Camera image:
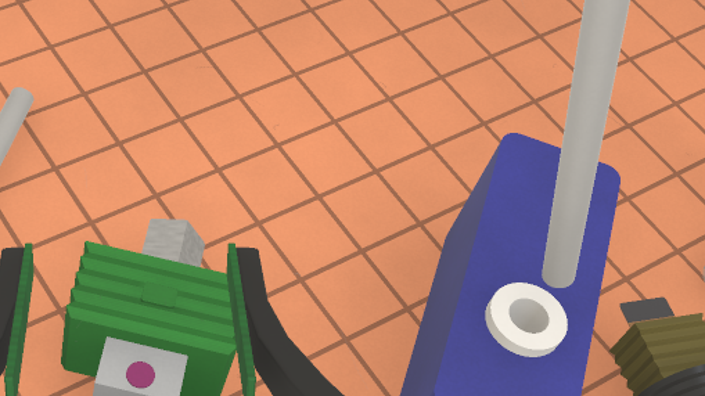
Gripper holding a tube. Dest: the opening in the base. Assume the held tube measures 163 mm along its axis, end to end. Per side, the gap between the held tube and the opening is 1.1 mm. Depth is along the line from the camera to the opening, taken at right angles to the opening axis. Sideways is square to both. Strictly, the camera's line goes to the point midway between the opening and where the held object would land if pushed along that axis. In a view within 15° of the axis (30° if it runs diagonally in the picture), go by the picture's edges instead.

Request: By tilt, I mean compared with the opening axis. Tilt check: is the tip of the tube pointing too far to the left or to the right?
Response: right
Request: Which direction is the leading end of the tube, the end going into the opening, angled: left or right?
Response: right
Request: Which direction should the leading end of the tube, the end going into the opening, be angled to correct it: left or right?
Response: left
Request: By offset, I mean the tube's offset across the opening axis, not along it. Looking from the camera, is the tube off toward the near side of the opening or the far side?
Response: Far side
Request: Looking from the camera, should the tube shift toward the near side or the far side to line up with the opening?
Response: Near side
